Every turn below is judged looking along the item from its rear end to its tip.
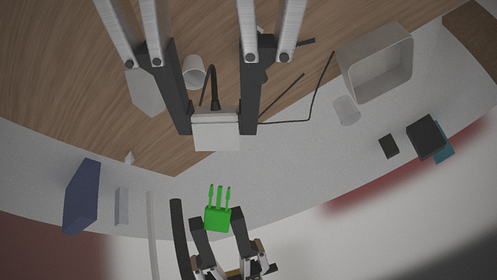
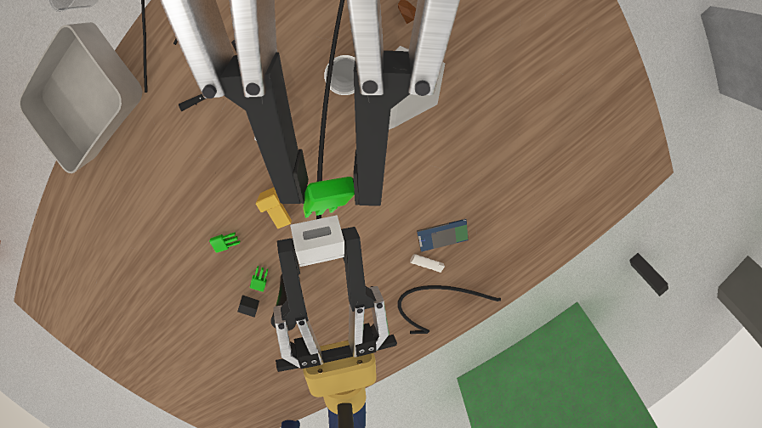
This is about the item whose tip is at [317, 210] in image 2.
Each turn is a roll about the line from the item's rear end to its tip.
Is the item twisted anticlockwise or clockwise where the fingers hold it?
anticlockwise
